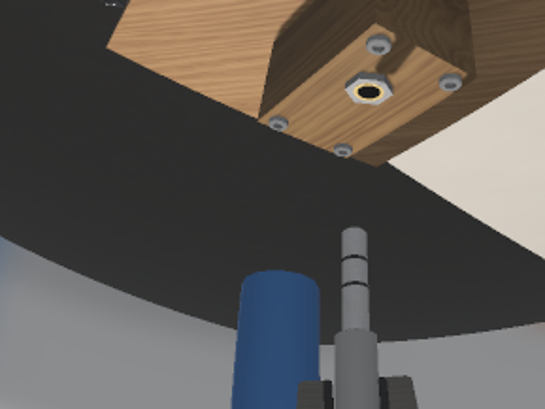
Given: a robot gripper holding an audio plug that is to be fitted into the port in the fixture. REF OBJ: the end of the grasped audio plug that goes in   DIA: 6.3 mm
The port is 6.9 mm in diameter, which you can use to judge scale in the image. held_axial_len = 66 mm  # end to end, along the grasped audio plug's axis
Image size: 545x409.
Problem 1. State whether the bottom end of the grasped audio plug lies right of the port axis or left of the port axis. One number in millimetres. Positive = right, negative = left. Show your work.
Tip at (354, 231), port at (368, 92)
Gap along the axis ≈ 41.8 mm
Pushed straight in, it lands at (362, 100)
Its miss has a component of 5.5 px left
Scale that way ≈ 3.36 px/mm
Offset = 5.5 / 3.36 = 1.6 mm
So: -1.6
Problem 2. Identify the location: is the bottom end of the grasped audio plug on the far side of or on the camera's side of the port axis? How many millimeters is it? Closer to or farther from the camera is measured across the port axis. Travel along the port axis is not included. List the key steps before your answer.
Tip at (354, 231), port at (368, 92)
Gap along the axis ≈ 41.8 mm
Pushed straight in, it lands at (362, 100)
Its miss has a component of 8.8 px away from the camera
Scale that way ≈ 1.89 px/mm
Offset = 8.8 / 1.89 = 4.7 mm
So: Far side, 4.7 mm
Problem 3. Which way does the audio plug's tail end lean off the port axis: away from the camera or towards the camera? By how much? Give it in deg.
Towards, 12°
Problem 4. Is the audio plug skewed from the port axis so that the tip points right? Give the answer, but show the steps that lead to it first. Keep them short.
Tip at (354, 231)
30 mm back along its center line: (355, 336)
If it were straight, that would be at (346, 342)
The difference has a component of 9.1 px right
At about 4.34 px/mm, that's 9.1 / 4.34 = 2.1 mm
Its tail end leans asin(2.1 / 30) = 4° that way, so its tip points left
So: No
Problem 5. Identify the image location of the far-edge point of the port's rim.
(368, 98)
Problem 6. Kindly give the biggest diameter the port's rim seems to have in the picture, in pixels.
23 px
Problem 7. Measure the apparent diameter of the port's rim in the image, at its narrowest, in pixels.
13 px
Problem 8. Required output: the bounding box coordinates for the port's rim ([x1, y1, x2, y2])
[357, 85, 380, 98]
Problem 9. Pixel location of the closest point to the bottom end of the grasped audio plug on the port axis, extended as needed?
(360, 225)
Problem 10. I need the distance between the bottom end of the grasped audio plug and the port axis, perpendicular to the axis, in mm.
5.0 mm
